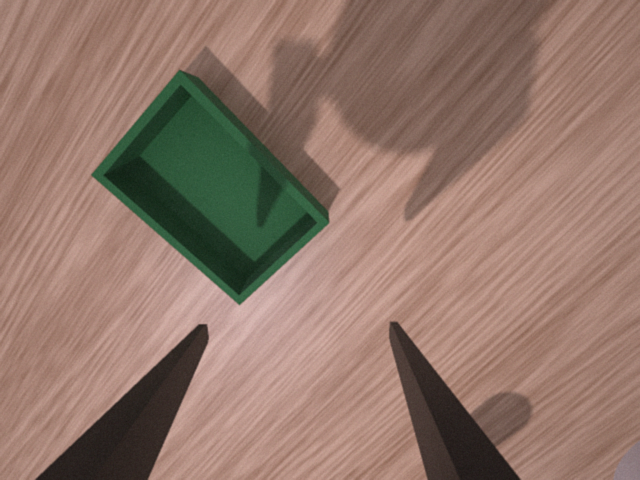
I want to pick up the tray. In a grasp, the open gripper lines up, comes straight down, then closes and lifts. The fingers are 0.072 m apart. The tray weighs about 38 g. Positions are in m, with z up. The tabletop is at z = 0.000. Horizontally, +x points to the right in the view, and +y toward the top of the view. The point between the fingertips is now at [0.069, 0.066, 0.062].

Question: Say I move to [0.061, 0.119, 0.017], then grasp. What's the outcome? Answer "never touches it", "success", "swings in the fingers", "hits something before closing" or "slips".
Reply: success

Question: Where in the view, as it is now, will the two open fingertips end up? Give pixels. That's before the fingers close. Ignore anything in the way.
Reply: [211, 181] and [362, 178]

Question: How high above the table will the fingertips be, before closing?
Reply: 0.017 m
